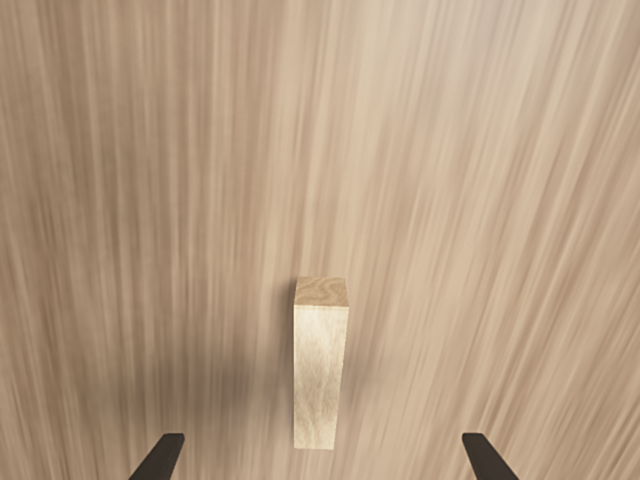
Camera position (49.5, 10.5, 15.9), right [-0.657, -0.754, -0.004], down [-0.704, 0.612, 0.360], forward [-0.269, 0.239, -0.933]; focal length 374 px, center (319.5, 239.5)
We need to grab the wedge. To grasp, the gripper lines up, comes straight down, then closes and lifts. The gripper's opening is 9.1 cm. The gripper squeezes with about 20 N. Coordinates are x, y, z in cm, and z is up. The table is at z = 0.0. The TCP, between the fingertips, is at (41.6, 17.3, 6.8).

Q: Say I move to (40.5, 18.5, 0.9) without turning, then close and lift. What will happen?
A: It's held firmly, and lifts cleanly.

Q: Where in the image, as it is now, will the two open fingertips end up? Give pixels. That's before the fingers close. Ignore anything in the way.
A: (225, 357) and (411, 356)
